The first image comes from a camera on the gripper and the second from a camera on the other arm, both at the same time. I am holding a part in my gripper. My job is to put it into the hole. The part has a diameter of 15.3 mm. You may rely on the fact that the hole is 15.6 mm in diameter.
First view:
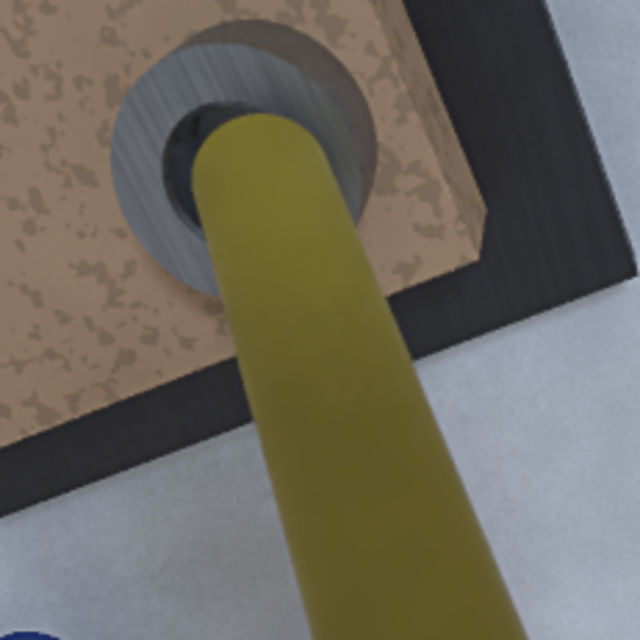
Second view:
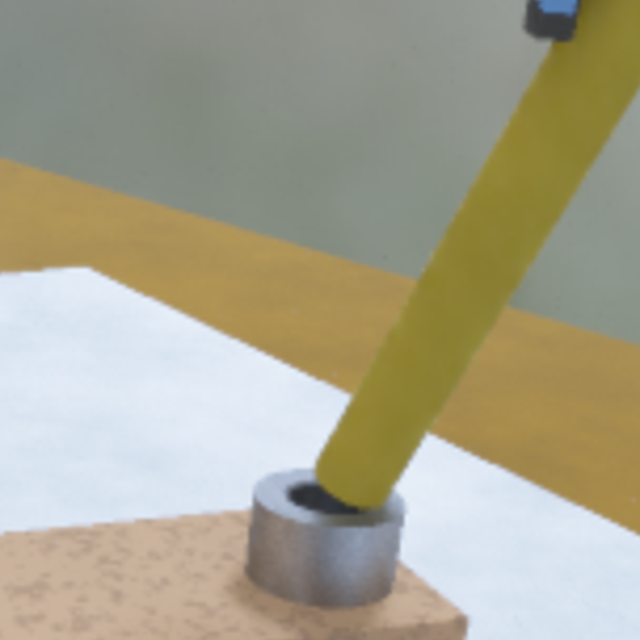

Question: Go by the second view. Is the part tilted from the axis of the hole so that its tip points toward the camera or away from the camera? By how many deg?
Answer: Away, 9.7°

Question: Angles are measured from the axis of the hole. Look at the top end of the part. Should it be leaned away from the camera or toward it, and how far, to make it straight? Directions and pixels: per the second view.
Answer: Away from the camera, 9.7 degrees

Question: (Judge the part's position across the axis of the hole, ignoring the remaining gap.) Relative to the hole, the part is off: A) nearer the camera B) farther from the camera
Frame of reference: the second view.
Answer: B

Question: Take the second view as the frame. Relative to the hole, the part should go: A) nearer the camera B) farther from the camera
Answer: A

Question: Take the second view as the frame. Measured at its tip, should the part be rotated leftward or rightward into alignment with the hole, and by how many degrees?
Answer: Rightward, 19.7°

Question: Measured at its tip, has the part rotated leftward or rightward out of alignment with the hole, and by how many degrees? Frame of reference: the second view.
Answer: Leftward, 19.7°

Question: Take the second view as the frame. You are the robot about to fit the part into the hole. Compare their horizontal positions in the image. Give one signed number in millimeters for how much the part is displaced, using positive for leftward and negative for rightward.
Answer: -3 mm

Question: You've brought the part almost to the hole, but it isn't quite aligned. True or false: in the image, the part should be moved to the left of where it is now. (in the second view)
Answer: True
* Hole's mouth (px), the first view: (236, 179)
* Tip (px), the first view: (262, 181)
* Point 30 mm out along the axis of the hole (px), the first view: (173, 262)
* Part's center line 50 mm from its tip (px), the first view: (352, 447)
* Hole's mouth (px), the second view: (329, 496)
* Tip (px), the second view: (350, 482)
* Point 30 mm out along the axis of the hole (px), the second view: (349, 342)
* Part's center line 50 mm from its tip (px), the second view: (483, 257)
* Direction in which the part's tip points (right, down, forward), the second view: [-0.37, 0.71, 0.59]
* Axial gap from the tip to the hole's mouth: 3 mm
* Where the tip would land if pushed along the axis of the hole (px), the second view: (348, 497)
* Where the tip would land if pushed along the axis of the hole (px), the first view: (266, 174)

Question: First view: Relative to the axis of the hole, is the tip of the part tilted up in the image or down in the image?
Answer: Up

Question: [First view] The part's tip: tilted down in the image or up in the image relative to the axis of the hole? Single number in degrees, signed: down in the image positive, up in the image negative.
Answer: -12.2
